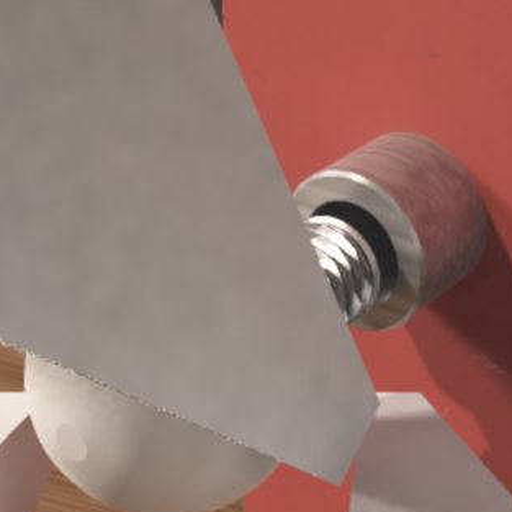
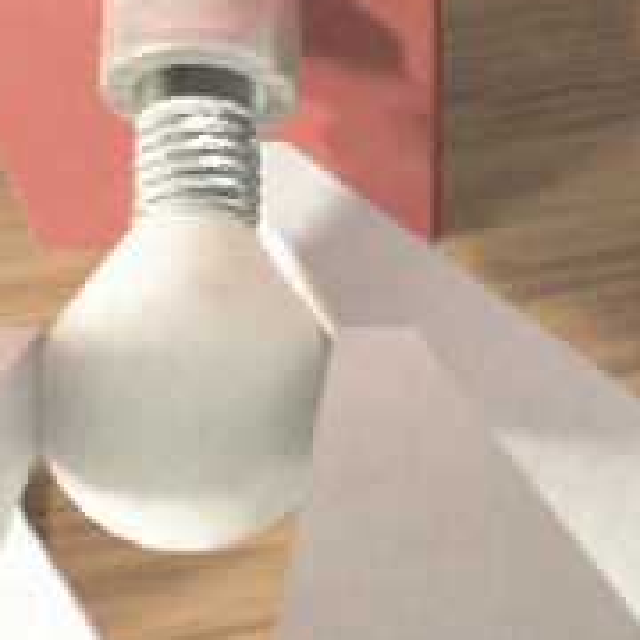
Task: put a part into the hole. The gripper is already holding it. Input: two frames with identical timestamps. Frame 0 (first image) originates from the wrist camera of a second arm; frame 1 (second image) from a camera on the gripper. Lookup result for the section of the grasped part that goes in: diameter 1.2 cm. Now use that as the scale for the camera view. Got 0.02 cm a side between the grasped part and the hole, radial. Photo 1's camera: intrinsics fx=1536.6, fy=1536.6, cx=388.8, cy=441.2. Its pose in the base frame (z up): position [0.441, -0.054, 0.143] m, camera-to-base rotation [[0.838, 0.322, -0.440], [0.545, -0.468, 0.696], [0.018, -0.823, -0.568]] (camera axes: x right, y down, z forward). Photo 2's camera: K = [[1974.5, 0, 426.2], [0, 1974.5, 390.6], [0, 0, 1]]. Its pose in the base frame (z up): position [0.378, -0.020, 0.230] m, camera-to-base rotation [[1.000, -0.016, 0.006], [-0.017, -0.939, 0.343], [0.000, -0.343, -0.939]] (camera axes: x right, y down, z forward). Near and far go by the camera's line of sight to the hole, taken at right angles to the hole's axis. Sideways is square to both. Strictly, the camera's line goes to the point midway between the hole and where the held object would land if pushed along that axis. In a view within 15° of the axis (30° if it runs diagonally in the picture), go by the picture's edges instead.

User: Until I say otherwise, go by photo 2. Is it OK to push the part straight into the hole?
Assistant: Yes. It's lined up and straight, so push it straight in.
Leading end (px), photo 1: (337,265)
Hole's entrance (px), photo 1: (350,254)
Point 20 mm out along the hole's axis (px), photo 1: (235,330)
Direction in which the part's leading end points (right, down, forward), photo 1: [0.56, -0.47, 0.69]
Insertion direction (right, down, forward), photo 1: [0.56, -0.46, 0.69]
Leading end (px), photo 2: (200,123)
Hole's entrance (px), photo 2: (199,96)
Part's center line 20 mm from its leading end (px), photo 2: (191,321)
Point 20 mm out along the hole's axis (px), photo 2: (190,292)
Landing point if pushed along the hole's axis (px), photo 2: (201,96)
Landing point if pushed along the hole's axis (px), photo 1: (351,255)

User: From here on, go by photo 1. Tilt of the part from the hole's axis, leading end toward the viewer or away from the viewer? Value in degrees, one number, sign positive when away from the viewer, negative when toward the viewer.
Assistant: -0.1
